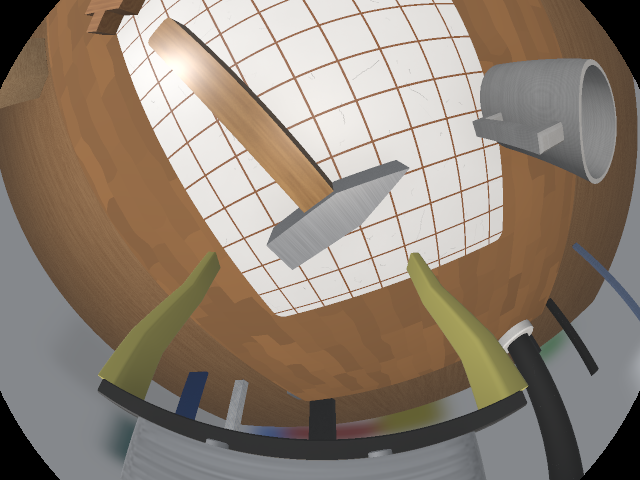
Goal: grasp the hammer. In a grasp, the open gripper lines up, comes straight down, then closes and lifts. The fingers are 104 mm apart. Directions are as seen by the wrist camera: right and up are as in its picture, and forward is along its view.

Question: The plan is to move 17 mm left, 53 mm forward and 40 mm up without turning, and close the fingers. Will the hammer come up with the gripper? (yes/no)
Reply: no

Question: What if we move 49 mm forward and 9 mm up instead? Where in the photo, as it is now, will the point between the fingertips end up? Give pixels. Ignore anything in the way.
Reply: (314, 243)

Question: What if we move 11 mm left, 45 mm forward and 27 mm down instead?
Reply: (298, 292)

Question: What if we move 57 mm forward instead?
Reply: (314, 255)

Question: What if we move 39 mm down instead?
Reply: (312, 333)

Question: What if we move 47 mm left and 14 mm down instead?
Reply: (227, 285)

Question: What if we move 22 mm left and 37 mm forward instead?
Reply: (281, 256)

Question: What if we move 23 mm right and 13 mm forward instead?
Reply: (352, 260)

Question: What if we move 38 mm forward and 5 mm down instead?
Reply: (313, 263)
